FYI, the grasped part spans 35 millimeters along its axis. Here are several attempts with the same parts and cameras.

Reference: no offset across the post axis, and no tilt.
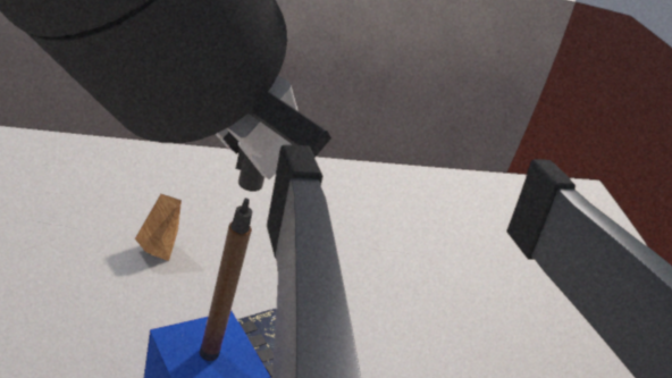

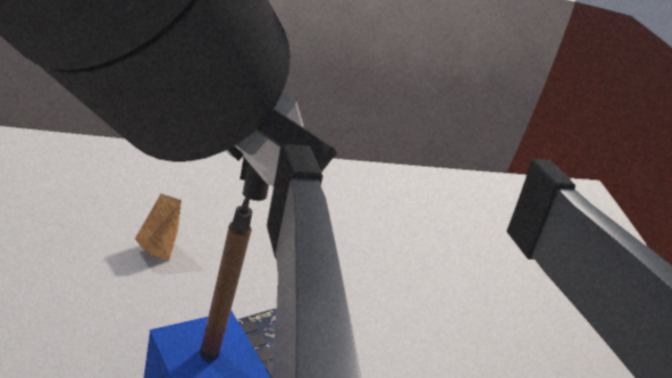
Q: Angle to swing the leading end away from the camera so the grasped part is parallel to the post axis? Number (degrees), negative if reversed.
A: 13
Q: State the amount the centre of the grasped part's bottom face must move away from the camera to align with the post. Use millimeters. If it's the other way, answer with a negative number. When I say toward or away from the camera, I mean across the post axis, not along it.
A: 2
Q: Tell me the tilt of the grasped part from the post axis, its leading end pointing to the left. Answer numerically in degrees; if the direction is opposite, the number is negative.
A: -2
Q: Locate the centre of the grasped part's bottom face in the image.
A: [254, 195]
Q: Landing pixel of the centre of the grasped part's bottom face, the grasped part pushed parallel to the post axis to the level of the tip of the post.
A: [252, 203]

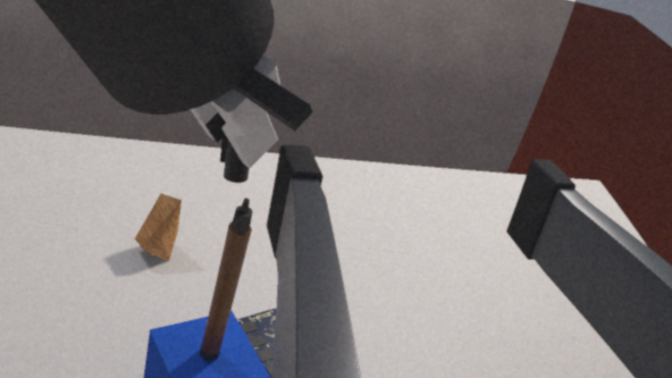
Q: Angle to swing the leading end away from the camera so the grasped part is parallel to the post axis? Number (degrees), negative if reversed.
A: 10
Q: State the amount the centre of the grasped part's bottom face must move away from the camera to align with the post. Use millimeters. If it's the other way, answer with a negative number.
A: -5
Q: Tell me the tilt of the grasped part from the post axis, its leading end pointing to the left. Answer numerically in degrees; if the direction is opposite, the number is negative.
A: -4
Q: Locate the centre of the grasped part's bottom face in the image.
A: [235, 177]
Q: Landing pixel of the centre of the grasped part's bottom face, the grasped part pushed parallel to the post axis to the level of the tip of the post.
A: [232, 190]

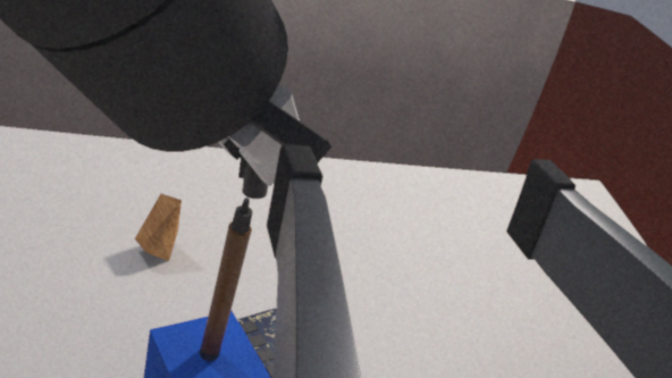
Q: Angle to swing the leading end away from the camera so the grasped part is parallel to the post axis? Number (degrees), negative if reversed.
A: 3
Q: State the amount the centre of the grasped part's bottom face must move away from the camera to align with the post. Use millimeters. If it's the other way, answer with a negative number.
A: 1
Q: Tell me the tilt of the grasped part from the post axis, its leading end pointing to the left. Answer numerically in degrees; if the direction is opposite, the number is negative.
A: -5
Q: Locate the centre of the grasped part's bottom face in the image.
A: [254, 192]
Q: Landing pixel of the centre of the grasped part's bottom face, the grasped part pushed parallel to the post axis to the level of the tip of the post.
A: [252, 202]

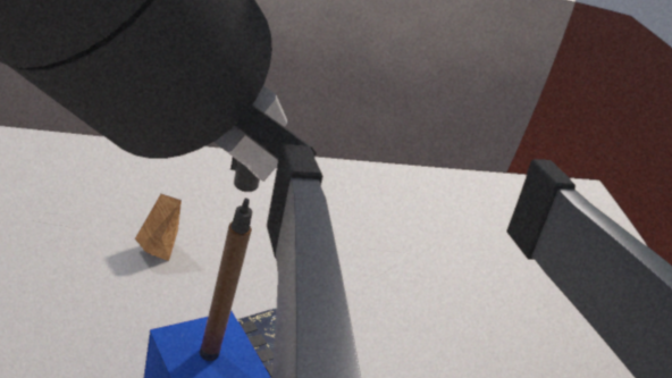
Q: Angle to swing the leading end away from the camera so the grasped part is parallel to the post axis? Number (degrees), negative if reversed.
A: -3
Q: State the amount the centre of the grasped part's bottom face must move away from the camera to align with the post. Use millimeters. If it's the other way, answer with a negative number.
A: 2
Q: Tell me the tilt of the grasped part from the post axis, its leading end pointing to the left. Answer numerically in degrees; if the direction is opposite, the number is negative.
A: -2
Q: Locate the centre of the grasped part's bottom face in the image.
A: [246, 184]
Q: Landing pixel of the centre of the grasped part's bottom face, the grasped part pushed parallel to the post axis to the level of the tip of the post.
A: [242, 201]

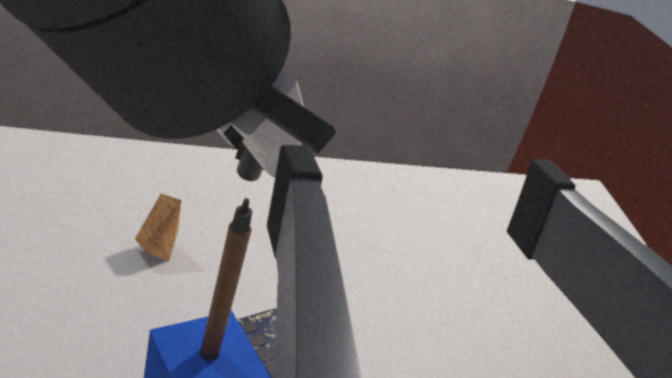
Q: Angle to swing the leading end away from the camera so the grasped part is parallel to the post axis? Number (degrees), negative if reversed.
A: -15
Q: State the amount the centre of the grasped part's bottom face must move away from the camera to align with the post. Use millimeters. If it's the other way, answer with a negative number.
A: -5
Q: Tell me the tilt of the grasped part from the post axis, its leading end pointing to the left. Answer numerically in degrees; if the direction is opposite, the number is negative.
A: 5
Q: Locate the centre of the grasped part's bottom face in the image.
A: [248, 171]
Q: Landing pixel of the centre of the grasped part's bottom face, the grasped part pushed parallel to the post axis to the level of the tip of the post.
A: [244, 192]

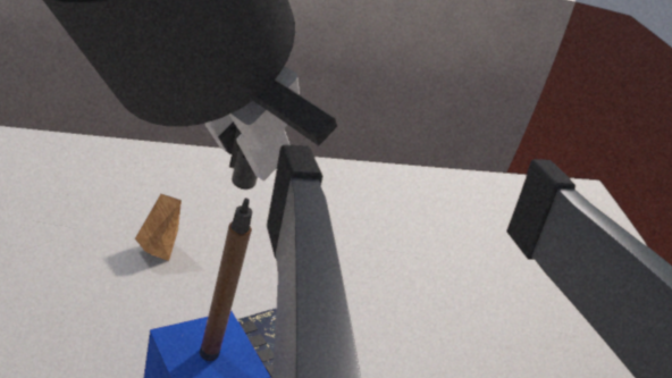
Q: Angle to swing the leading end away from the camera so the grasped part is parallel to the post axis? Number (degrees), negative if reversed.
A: -9
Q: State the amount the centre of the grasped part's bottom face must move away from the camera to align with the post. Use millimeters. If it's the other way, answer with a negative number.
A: -3
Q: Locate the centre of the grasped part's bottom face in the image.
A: [243, 180]
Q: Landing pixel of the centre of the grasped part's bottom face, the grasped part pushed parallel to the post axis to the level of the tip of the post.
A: [240, 194]

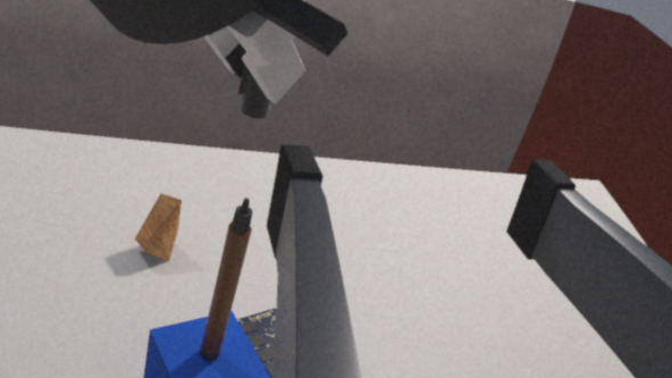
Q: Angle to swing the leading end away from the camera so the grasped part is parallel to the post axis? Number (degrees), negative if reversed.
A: -2
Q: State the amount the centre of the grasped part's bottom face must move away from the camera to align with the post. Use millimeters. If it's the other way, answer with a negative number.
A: 1
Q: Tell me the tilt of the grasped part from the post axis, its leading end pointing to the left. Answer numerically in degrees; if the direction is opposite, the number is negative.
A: 1
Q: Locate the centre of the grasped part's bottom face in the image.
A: [254, 111]
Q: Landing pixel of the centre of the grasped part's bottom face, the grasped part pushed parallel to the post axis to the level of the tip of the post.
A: [235, 198]
